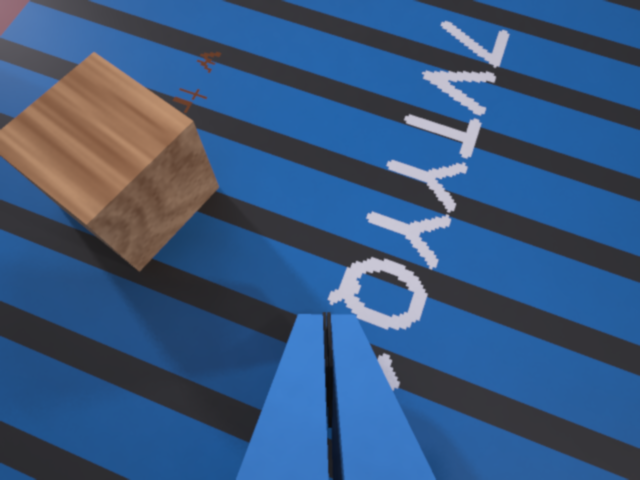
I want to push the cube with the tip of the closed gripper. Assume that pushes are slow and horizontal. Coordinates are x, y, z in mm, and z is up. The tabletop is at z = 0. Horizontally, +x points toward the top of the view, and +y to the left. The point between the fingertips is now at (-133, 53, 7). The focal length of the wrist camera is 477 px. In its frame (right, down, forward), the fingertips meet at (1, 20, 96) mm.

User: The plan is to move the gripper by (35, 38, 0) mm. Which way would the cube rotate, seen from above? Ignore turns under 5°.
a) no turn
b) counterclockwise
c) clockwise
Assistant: b

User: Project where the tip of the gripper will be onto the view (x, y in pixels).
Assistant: (159, 181)
